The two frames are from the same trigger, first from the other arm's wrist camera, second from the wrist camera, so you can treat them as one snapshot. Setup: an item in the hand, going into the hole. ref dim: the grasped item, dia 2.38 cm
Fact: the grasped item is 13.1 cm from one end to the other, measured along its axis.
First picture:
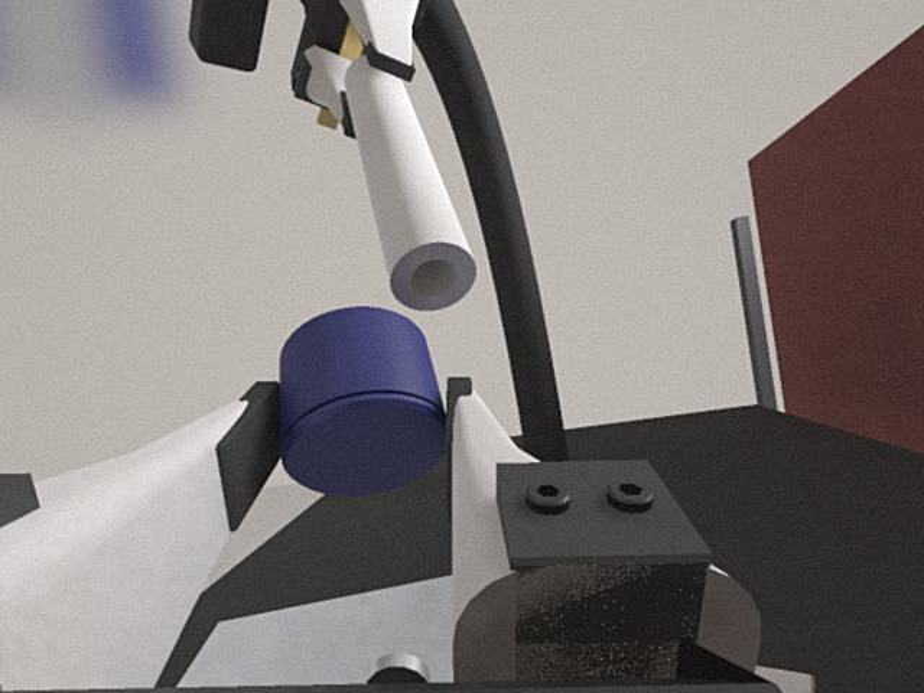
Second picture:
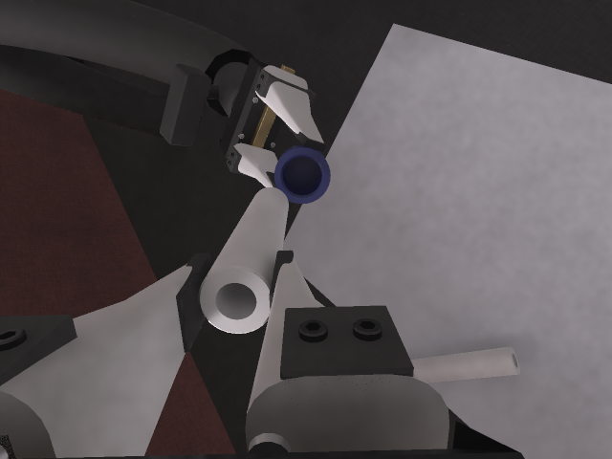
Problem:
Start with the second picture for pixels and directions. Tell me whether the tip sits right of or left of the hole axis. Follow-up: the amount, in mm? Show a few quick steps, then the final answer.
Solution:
Tip at (270,205), hole at (302,176)
Gap along the axis ≈ 13.9 mm
Pushed straight in, it lands at (272,200)
Its miss has a component of 30.4 px left
Scale that way ≈ 1.45 px/mm
Offset = 30.4 / 1.45 = 21.0 mm
Final answer: Left, 21.0 mm
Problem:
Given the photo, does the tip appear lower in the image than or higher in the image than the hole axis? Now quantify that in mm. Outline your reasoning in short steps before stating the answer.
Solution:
Tip at (270,205), hole at (302,176)
Gap along the axis ≈ 13.9 mm
Pushed straight in, it lands at (272,200)
Its miss has a component of 24.2 px down in the image
Scale that way ≈ 1.44 px/mm
Offset = 24.2 / 1.44 = 16.8 mm
Final answer: Lower, 16.8 mm
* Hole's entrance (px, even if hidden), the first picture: (356,360)
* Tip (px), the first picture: (433,278)
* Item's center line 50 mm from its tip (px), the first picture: (403,182)
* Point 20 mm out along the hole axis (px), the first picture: (348,309)
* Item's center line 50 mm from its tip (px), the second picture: (262,226)
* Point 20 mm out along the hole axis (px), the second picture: (302,181)
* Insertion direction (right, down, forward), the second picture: [0.00, -0.30, 0.95]
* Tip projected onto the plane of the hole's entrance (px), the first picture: (444,313)
